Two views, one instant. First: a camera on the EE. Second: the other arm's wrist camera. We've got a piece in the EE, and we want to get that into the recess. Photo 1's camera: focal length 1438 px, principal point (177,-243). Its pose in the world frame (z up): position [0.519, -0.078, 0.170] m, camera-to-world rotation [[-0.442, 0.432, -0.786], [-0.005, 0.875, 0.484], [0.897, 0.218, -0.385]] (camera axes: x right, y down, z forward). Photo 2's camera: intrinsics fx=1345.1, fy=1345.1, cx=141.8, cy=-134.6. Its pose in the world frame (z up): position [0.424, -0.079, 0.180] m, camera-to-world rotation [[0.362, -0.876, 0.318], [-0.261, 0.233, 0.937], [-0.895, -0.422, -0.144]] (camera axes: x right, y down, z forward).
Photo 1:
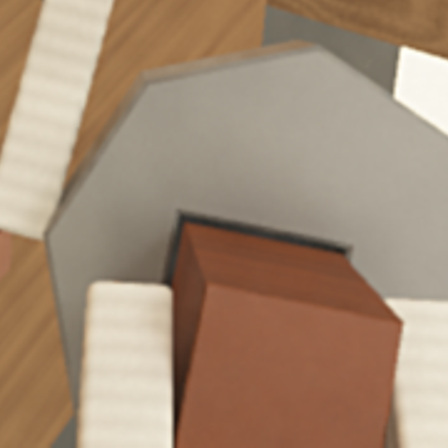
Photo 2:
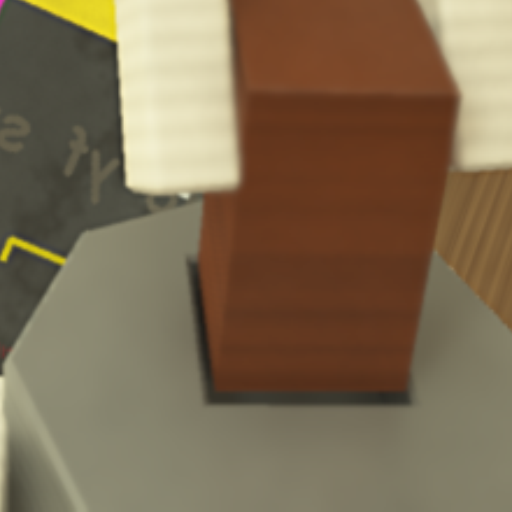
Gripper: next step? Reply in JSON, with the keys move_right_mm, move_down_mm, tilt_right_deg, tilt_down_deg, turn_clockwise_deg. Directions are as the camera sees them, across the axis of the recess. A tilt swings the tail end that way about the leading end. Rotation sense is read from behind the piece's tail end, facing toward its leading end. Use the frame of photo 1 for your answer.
{"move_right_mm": 0.0, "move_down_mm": 0.0, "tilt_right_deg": 0, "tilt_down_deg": 0, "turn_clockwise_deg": 0}

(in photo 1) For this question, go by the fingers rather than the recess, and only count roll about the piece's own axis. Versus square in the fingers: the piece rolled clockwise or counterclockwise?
clockwise
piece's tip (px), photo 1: (247,321)
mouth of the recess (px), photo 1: (247,320)
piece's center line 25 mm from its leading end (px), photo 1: (279,392)
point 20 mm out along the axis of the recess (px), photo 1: (271,375)
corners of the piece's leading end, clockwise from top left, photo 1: (184,221), (342,254), (312,422), (151,390)
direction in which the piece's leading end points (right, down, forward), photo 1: [-0.05, 0.16, 0.99]
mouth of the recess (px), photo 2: (295,325)
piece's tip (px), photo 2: (295,322)
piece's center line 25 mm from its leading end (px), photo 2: (329,79)
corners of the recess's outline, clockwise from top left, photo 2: (190,258), (370,259), (413,401), (209,401)
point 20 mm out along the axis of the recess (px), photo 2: (322,135)
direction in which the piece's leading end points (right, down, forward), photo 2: [-0.06, 0.91, 0.42]
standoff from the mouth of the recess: 0.3 mm
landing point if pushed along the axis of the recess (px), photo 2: (295,325)
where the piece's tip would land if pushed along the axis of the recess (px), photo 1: (247,320)
